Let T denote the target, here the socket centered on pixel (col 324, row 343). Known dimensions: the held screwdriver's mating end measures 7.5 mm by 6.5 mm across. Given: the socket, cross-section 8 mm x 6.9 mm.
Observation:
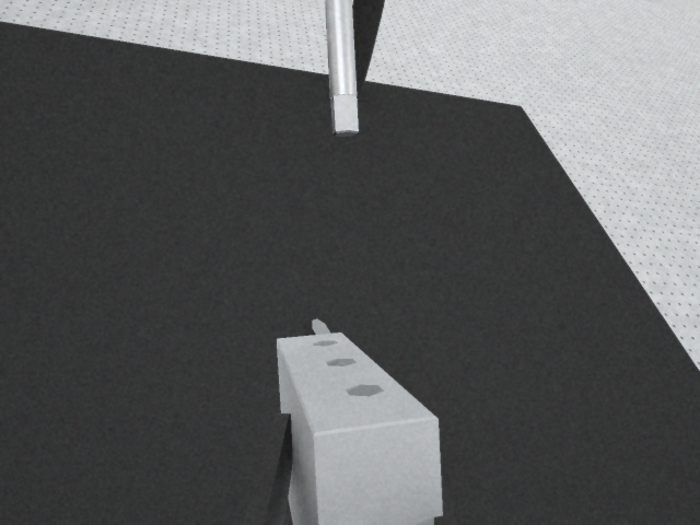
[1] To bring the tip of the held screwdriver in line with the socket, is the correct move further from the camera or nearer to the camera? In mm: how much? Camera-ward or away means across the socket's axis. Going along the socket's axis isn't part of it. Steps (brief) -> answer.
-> Tip at (345, 134), socket at (324, 343)
Gap along the axis ≈ 58.3 mm
Pushed straight in, it lands at (356, 342)
Its miss has a component of 1.3 px nearer to the camera
Scale that way ≈ 0.74 px/mm
Offset = 1.3 / 0.74 = 1.8 mm
=> 1.8 mm further
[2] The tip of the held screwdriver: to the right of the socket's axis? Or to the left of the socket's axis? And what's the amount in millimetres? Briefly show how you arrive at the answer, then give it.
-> Tip at (345, 134), socket at (324, 343)
Gap along the axis ≈ 58.3 mm
Pushed straight in, it lands at (356, 342)
Its miss has a component of 32.1 px to the right
Scale that way ≈ 3.51 px/mm
Offset = 32.1 / 3.51 = 9.1 mm
=> 9.1 mm right
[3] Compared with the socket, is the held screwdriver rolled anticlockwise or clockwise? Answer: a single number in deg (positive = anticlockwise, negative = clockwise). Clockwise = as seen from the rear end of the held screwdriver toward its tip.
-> 2
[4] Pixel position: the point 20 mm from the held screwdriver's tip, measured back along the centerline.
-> (341, 61)
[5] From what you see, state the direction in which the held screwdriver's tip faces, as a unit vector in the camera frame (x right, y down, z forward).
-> [0.05, 1.00, 0.05]
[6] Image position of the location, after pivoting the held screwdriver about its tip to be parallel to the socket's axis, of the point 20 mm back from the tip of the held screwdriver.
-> (341, 61)
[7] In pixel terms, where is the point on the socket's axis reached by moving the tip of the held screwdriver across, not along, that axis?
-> (312, 137)
